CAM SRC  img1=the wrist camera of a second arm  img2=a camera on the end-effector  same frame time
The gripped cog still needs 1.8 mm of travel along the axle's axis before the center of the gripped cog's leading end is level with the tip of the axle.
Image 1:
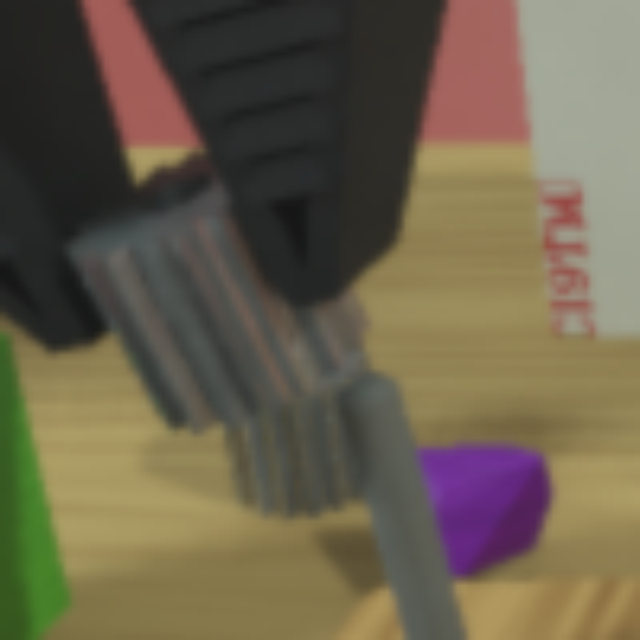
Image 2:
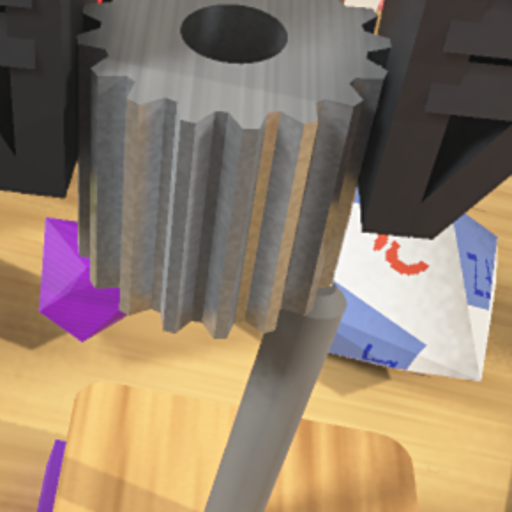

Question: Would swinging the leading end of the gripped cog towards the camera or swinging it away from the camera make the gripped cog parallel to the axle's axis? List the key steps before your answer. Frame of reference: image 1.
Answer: If it were straight, the gripped cog would be seen about 69° from end-on
It's seen about 67° from end-on
Its back end leans 69 - 67 = 2° towards the camera, so its leading end points away from the camera
Final answer: Towards

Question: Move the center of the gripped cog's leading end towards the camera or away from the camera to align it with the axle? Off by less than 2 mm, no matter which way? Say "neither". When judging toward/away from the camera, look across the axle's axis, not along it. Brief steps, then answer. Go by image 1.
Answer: Image 1: leading end at (265, 367), axle at (364, 379)
Image 2: leading end at (208, 243), axle at (317, 283)
Let g be the gap along the axis, d the offset away from image 1's camera, and s the offset to the right in image 1
s ≈ -8.3 mm
In image 1 it looks 3.5 mm out along the axis: 0.92 g + 0.38 d + 0.01 s = 3.5
In image 2 it looks -9.3 mm across the axis (right is positive): -0.71 d + 0.71 s = -9.3
Solving: g = 1.9 mm, d = 4.8 mm
Final answer: Towards

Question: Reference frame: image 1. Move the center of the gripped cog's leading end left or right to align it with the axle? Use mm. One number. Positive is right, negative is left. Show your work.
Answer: Leading end at (265, 367), axle at (364, 379)
Gap along the axis ≈ 1.8 mm
Pushed straight on, it lands at (270, 385)
Its miss has a component of 92.0 px left
Scale that way ≈ 11.13 px/mm
Offset = 92.0 / 11.13 = 8.3 mm
Final answer: 8.3
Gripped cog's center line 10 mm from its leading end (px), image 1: (218, 275)
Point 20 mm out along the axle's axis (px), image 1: (306, 172)
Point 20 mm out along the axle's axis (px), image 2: (402, 54)
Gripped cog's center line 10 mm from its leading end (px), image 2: (221, 139)
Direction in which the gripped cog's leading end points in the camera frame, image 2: [-0.04, 0.61, 0.79]
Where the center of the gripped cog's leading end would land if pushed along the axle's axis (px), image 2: (203, 262)
